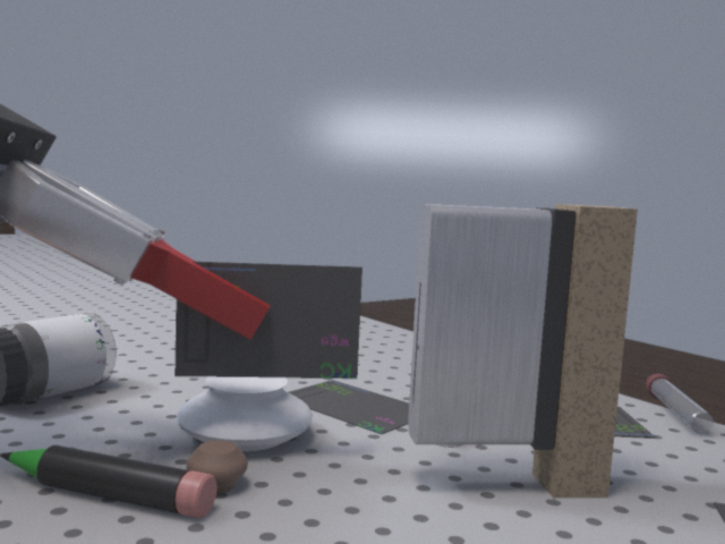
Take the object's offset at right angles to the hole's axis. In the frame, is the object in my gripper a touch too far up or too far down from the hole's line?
up

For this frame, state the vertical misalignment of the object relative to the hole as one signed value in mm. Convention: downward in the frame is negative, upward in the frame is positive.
+9.5 mm

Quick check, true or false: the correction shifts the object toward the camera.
True
